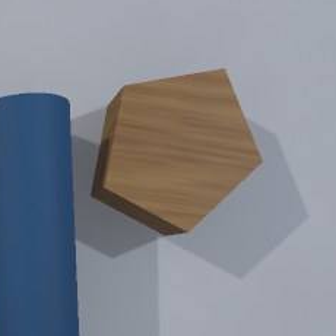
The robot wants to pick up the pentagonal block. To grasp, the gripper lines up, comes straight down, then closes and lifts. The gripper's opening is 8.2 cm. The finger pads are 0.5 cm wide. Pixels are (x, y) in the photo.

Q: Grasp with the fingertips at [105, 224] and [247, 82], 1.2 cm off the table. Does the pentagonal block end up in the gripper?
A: Yes
